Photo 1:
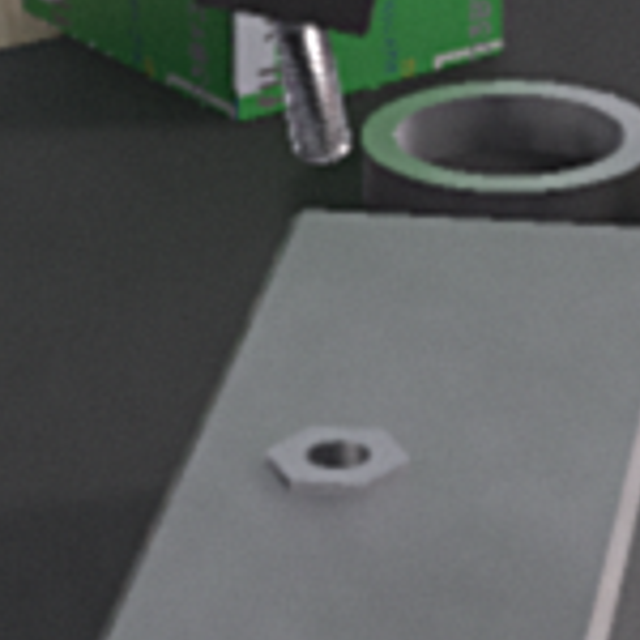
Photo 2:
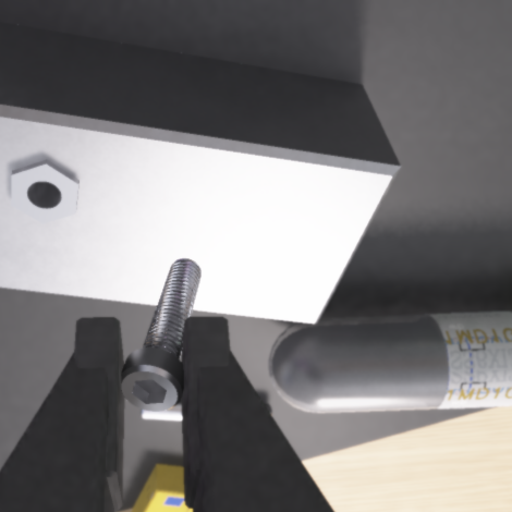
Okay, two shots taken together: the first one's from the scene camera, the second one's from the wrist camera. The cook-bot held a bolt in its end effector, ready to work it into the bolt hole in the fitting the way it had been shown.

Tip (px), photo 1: [322, 148]
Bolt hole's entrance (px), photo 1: [337, 454]
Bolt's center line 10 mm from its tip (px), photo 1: [305, 56]
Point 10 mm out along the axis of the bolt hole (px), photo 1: [336, 350]
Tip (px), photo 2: [186, 270]
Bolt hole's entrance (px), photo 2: [44, 195]
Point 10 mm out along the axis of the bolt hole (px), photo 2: [36, 233]
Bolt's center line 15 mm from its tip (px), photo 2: [165, 337]
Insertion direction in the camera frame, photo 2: [-0.01, -0.72, 0.69]
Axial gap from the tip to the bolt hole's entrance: 19.6 mm
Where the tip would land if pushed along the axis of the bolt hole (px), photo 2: [182, 190]
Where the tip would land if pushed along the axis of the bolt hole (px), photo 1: [324, 345]
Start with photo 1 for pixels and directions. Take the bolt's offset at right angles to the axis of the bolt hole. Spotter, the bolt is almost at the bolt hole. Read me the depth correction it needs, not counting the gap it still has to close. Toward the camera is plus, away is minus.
+23.4 mm
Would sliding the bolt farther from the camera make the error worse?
Yes
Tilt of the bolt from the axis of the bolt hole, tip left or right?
Right
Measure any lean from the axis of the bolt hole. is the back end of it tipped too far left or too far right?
left
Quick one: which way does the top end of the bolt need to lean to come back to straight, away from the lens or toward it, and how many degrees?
Away from the lens, 13°
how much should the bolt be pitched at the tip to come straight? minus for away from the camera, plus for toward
+13°
